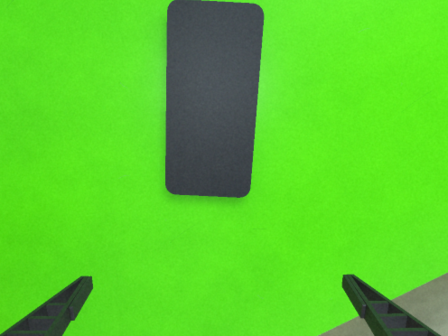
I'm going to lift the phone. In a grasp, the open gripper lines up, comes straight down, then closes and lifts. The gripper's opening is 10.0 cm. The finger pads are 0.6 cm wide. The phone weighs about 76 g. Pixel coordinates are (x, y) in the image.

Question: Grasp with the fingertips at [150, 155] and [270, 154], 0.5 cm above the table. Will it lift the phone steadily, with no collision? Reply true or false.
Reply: true
